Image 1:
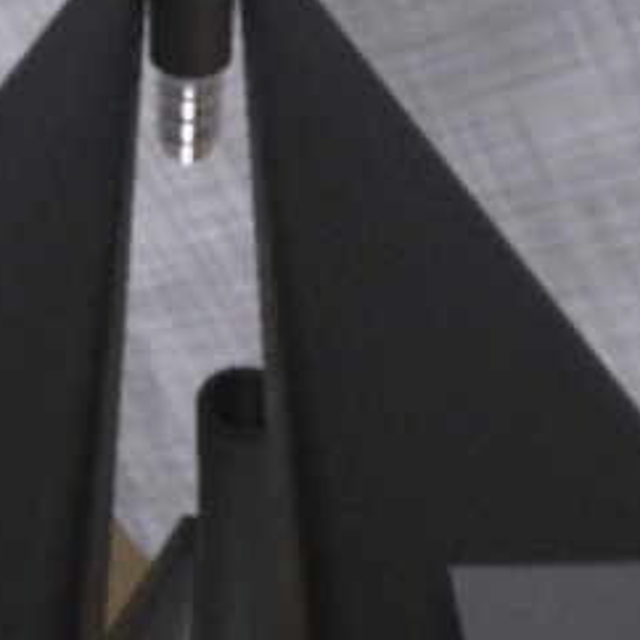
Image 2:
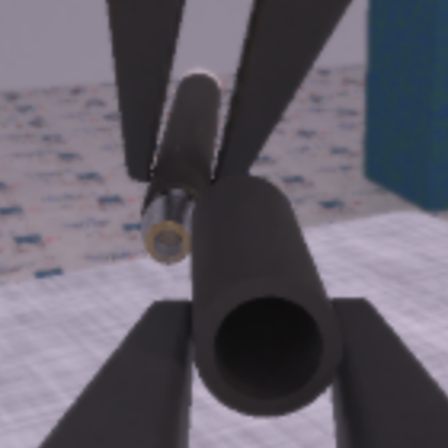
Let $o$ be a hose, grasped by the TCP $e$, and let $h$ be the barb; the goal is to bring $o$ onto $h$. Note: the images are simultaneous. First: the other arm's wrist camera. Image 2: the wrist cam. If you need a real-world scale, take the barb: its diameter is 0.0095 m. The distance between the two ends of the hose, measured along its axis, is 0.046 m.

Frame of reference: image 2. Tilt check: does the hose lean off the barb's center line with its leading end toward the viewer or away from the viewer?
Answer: away

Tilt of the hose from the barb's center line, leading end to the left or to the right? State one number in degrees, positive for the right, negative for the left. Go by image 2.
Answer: -3

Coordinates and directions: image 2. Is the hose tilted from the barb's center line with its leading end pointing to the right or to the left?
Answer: left

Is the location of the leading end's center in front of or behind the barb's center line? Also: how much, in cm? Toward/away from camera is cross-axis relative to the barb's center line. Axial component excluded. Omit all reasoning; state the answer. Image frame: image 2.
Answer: 1.50 cm in front

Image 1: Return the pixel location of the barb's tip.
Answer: (187, 145)

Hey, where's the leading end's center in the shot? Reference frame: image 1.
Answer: (244, 400)

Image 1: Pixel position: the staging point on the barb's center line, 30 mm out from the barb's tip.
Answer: (182, 307)

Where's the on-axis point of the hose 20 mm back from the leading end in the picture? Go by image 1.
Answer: (243, 510)

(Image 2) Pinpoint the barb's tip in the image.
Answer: (168, 243)

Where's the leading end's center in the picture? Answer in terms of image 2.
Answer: (242, 225)

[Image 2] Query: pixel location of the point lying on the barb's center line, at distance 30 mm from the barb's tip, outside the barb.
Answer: (152, 320)

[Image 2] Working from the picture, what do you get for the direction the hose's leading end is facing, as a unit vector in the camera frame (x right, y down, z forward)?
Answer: [-0.06, -0.31, 0.95]

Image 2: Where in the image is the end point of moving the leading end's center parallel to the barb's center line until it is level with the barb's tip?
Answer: (244, 160)

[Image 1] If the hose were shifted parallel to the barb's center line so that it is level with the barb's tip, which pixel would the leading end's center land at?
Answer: (257, 225)
